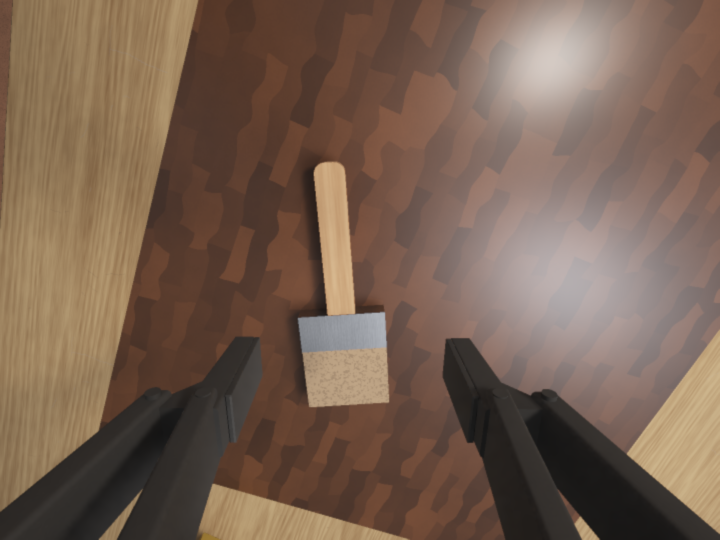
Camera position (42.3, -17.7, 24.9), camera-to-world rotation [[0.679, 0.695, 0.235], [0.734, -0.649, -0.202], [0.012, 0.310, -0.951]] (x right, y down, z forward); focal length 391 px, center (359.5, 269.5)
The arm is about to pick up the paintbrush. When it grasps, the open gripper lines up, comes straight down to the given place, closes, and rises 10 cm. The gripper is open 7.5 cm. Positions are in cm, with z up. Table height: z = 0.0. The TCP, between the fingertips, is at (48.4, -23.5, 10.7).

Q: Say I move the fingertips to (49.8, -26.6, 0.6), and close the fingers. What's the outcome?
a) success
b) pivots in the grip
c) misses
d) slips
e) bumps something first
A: a

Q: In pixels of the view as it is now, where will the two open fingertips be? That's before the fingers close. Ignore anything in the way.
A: (279, 318) and (389, 319)

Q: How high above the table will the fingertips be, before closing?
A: 0.6 cm
